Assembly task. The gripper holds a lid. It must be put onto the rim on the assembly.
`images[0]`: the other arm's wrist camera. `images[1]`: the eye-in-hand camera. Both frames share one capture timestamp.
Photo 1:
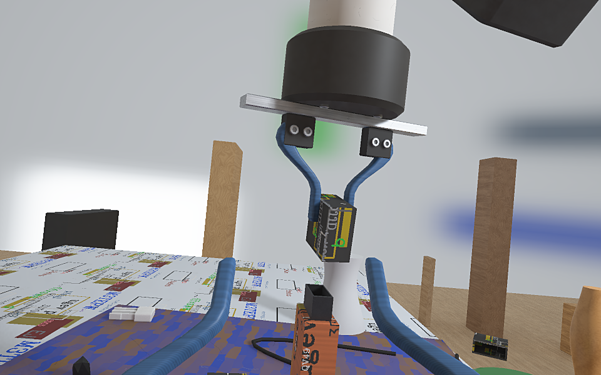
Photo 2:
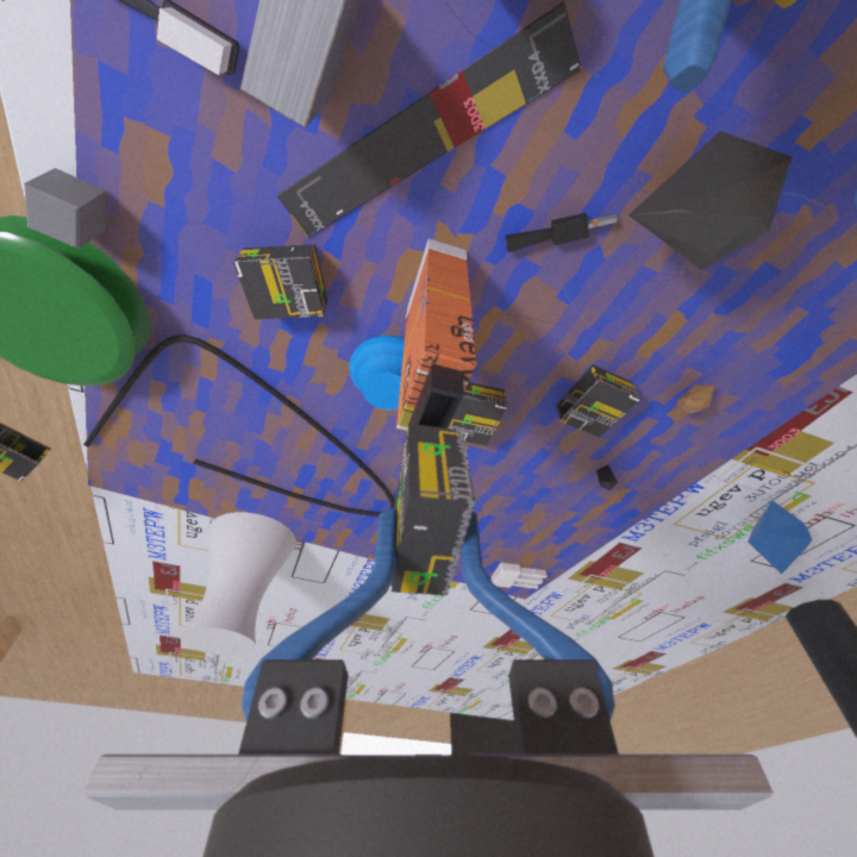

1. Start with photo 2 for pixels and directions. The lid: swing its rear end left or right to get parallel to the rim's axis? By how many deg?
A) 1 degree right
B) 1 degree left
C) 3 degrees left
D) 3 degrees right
C
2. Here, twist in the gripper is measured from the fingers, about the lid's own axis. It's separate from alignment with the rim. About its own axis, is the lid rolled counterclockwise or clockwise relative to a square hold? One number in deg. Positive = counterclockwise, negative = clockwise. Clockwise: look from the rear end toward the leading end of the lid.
-9
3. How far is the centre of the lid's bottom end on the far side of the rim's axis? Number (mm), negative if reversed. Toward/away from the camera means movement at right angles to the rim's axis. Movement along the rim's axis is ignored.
0
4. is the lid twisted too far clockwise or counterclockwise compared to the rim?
counterclockwise
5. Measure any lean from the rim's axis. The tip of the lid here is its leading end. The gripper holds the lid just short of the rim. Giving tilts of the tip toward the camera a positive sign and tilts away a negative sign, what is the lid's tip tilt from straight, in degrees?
-11°
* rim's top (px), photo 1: [318, 290]
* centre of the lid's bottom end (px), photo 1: [326, 251]
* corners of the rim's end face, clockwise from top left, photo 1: [305, 283], [323, 284], [333, 297], [313, 296]
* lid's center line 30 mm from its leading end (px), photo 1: [332, 201]
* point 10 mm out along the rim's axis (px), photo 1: [320, 273]
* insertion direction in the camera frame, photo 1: [-0.09, 1.00, -0.03]
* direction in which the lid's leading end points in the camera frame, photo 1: [-0.11, 0.98, 0.17]
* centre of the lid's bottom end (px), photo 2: [425, 473]
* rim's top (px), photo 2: [433, 424]
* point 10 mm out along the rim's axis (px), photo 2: [433, 444]
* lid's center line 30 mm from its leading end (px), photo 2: [429, 548]
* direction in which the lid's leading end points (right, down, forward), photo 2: [-0.04, -0.55, 0.83]
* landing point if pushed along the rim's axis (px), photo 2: [426, 423]
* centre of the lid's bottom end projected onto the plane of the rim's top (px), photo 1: [322, 290]
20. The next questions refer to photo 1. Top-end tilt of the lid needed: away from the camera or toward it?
The top end needs tilting 11° away from the camera.
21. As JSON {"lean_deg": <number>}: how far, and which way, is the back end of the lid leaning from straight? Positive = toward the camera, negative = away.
{"lean_deg": 11}
